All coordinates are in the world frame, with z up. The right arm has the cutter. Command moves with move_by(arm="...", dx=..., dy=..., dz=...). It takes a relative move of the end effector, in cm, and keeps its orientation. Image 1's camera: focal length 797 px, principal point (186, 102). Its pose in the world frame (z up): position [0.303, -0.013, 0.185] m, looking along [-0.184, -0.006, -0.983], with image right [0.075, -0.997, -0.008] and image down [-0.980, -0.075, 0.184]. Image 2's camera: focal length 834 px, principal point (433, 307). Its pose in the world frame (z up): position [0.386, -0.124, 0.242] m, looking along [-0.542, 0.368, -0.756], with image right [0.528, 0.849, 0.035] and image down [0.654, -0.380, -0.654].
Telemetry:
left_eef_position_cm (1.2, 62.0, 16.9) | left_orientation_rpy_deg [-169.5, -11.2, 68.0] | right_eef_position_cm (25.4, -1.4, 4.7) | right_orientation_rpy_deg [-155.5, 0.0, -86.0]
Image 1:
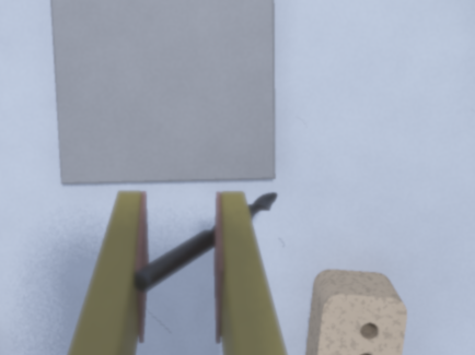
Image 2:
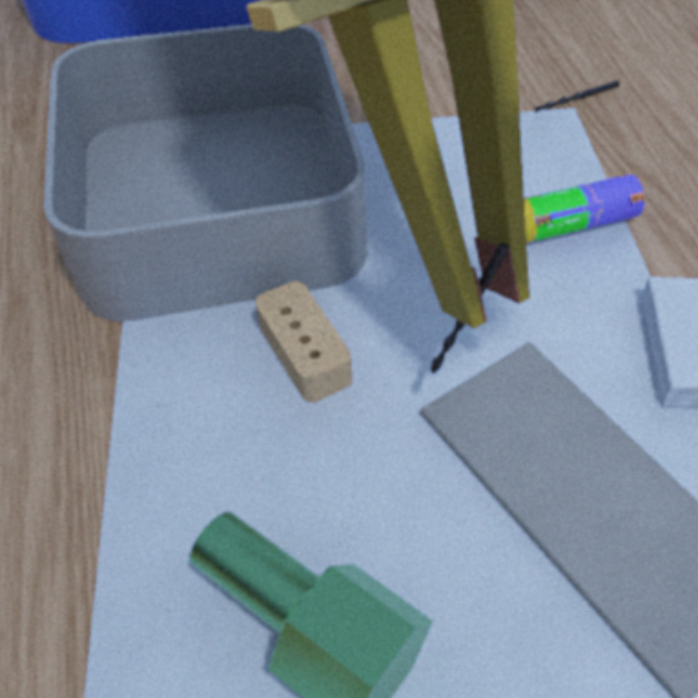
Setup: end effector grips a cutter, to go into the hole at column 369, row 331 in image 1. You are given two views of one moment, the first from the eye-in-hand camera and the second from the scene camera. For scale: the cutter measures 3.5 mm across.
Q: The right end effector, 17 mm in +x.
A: move_by(arm="right", dx=1.7, dy=0.0, dz=0.0)
